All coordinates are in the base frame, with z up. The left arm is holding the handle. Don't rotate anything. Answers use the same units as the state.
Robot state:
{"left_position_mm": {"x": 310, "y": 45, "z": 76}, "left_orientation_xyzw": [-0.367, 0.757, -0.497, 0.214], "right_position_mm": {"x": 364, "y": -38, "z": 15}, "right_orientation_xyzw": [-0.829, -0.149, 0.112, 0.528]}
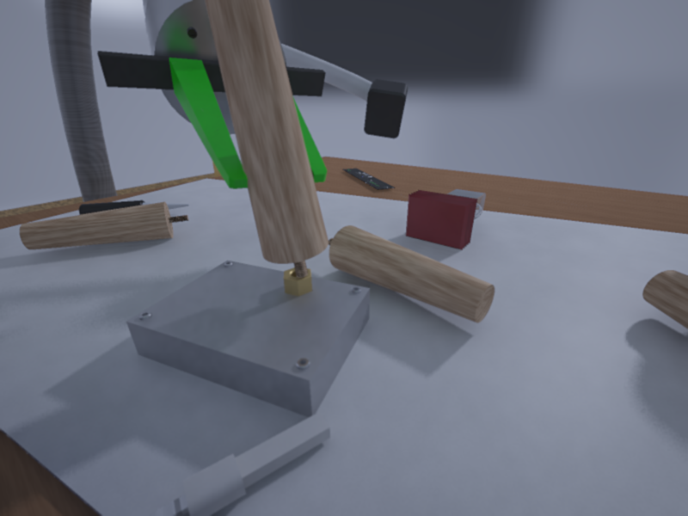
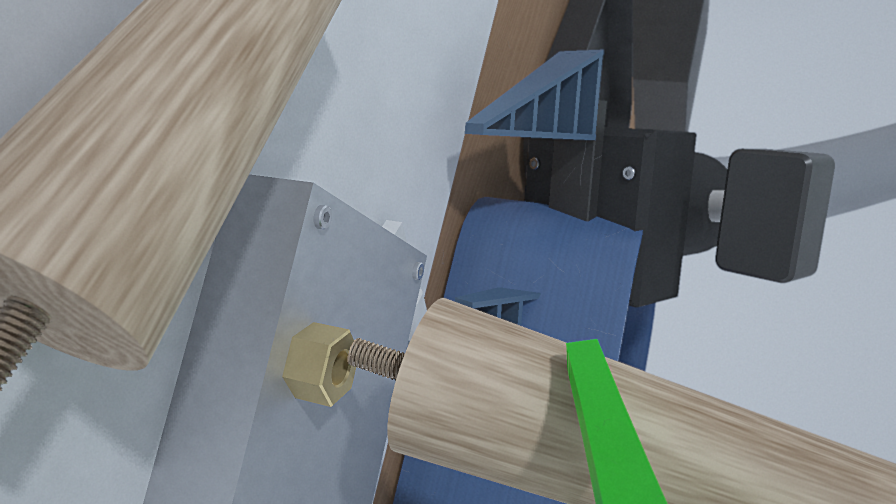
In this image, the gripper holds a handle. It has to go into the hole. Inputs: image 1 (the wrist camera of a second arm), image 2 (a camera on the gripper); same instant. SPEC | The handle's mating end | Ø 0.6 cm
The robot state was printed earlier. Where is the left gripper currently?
{"x": 310, "y": 45, "z": 76}

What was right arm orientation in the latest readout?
[-0.829, -0.149, 0.112, 0.528]

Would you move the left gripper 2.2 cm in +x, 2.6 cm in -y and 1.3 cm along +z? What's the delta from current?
{"x": 22, "y": -26, "z": 13}
